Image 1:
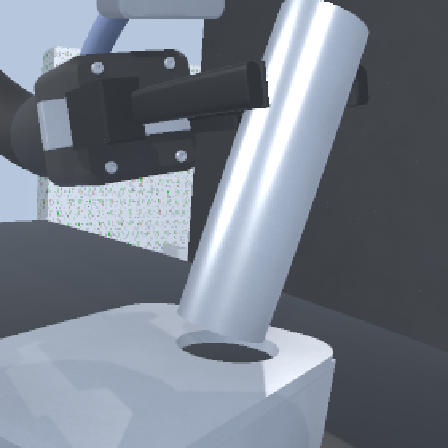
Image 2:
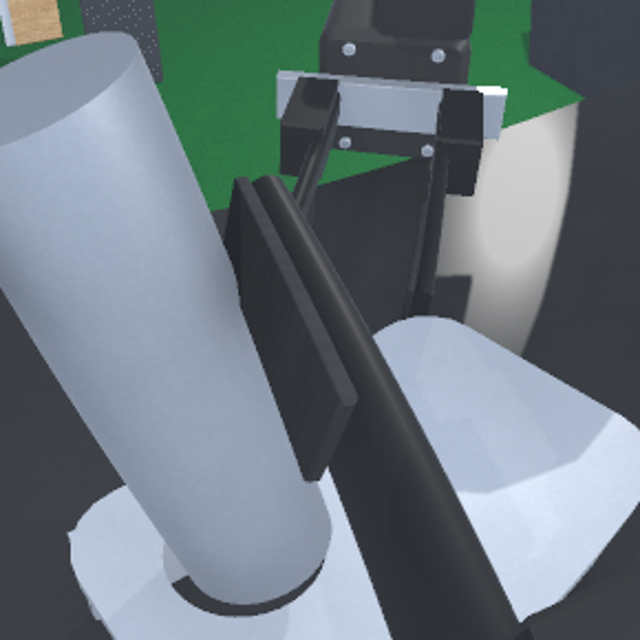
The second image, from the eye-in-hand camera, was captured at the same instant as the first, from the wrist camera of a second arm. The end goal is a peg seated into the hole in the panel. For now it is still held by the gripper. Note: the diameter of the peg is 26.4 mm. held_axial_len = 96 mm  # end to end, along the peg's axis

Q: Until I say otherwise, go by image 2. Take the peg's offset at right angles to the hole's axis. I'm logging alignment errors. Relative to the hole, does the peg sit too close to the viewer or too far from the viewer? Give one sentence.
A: It sits too close to the viewer.
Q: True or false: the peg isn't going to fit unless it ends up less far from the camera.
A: False
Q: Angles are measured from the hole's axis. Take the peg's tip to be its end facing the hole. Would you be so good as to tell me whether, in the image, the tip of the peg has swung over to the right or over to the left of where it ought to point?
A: It has swung 15.1° over to the right.
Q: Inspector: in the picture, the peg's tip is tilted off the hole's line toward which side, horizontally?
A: Right
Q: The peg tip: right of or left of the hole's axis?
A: right
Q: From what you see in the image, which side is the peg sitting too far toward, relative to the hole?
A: The right
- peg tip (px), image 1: (220, 325)
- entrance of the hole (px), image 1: (227, 344)
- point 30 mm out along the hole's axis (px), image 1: (237, 241)
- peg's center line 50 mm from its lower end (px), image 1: (277, 160)
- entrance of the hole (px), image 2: (245, 548)
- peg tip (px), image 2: (257, 541)
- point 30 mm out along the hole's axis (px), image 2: (248, 459)
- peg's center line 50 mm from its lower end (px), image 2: (169, 371)
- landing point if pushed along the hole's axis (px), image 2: (256, 554)
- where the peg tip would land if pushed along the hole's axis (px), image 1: (218, 343)
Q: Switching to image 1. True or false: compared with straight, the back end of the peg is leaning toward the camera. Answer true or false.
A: false
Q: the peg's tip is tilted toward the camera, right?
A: yes
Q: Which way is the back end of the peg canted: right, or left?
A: It's canted right.
